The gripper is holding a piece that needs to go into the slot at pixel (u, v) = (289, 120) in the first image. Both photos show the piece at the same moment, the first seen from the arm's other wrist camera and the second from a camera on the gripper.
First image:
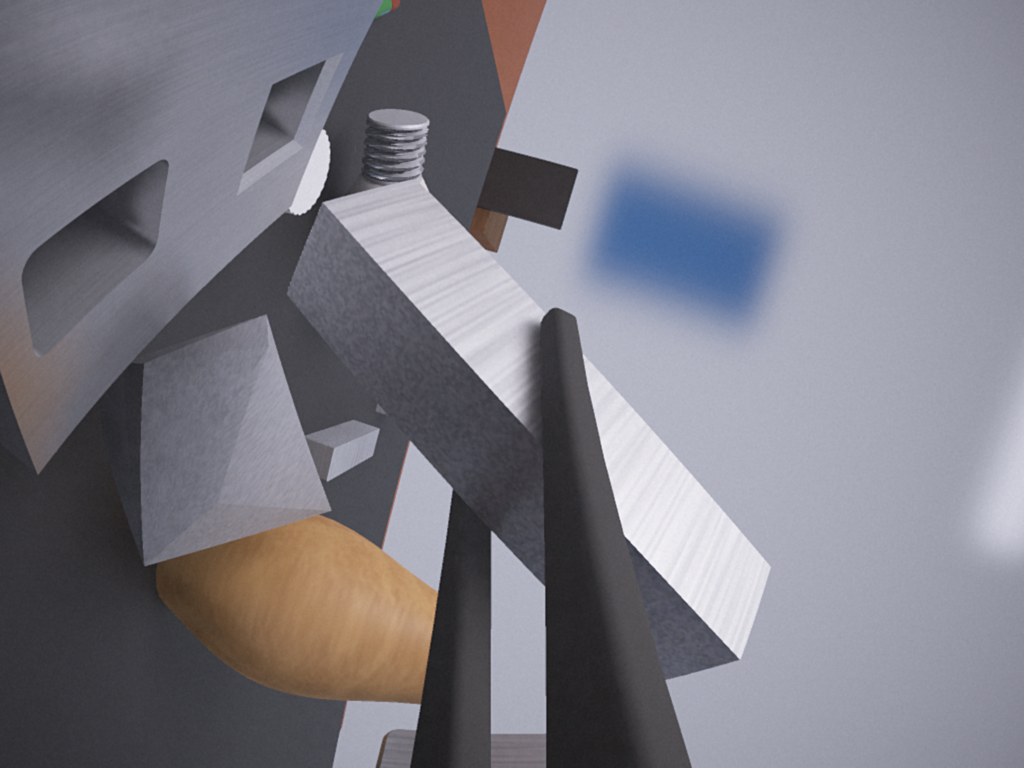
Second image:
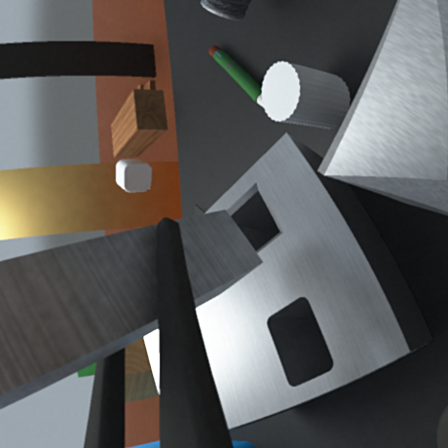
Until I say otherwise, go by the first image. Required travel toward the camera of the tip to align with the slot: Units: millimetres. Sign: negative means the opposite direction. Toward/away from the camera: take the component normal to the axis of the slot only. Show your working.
The first image: tip at [348, 233], slot at [289, 120]
The second image: tip at [223, 253], slot at [247, 225]
Let g be the gap along the axis, d the offset away from the first image's camera, and s the offset downward in the first image
s ≈ 10.8 mm
In the first image it looks 17.2 mm out along the axis: 0.94 g + 0.34 d - 0.02 s = 17.2
In the second image it looks 10.2 mm across the axis (down is positive): -0.97 d - 0.23 s = 10.2
Solving: g = 23.3 mm, d = -13.1 mm
Answer: -13.1
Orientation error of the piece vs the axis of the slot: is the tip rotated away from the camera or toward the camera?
away
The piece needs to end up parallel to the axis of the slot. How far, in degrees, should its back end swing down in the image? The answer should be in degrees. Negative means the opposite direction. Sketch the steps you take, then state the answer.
Tip at [348, 233]
50 mm back along its center line: [570, 477]
If it were straight, that would be at [605, 400]
The difference has a component of 71.1 px down in the image
At about 6.38 px/mm, that's 71.1 / 6.38 = 11.1 mm
Its back end leans asin(11.1 / 50) = 13° that way, so its tip points up in the image
Answer: -13
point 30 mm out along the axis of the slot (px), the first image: [425, 204]
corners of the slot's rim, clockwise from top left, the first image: [275, 91], [335, 62], [301, 143], [245, 183]
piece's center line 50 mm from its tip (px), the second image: [100, 302]
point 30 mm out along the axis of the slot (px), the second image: [189, 208]
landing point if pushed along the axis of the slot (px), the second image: [267, 261]
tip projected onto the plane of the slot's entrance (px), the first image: [232, 160]
